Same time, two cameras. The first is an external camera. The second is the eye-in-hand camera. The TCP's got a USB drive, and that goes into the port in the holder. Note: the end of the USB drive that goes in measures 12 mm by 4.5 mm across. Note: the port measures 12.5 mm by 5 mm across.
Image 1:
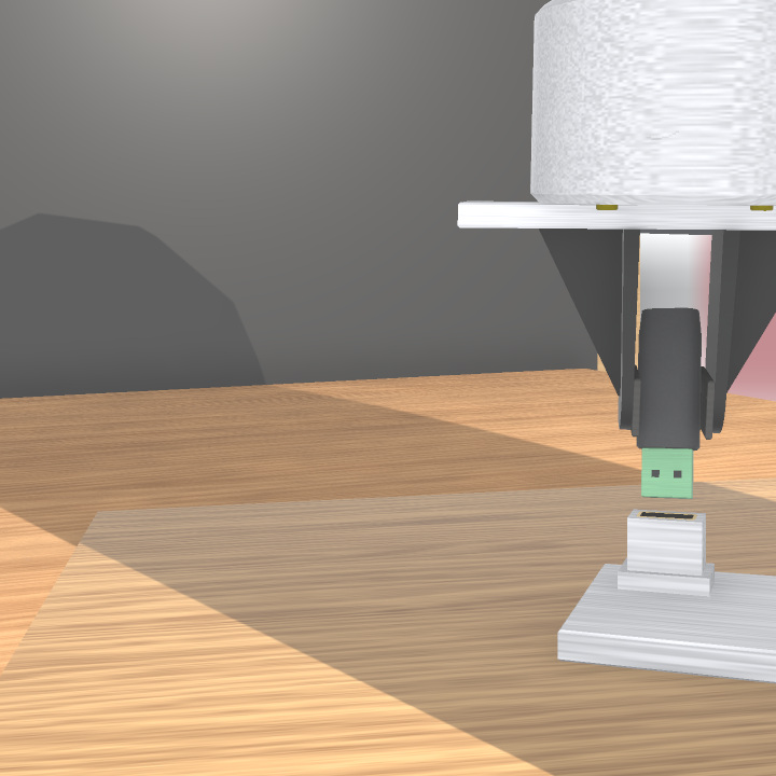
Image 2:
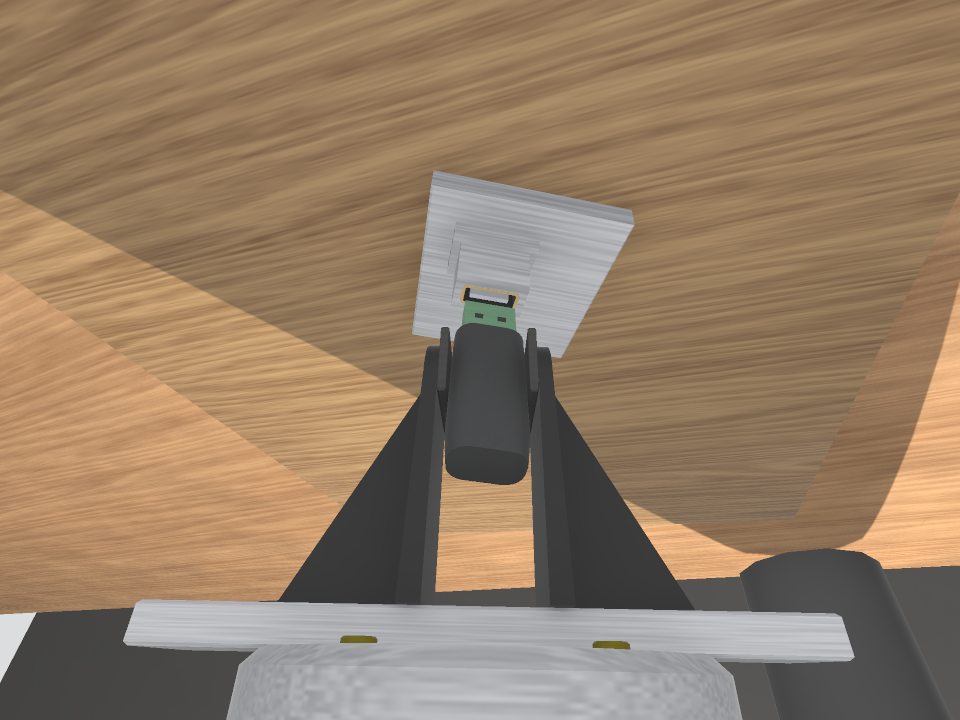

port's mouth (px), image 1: [666, 515]
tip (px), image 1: [666, 497]
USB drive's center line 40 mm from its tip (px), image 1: [669, 337]
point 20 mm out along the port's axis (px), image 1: [667, 434]
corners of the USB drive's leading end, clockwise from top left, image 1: [640, 496], [691, 498], [693, 499], [643, 497]
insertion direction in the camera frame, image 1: [0.02, 0.99, 0.10]
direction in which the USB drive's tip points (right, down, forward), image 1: [-0.05, 0.99, -0.14]
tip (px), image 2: [488, 311]
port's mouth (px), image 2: [489, 298]
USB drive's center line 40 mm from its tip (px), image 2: [487, 437]
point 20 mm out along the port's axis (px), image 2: [485, 364]
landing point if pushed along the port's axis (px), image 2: [489, 298]
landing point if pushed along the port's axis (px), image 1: [666, 515]
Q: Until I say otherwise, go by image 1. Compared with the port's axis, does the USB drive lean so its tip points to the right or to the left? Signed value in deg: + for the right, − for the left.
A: -0.9
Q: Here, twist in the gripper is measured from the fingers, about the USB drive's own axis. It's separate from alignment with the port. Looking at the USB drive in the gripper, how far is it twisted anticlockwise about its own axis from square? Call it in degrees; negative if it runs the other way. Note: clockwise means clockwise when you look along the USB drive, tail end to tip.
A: -10.7
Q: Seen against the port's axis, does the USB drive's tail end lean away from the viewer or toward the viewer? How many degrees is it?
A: away, 14.6°
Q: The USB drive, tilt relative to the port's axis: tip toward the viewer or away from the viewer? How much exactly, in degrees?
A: toward, 14.6°
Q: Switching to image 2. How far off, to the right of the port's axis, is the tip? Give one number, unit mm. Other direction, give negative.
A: 0.0
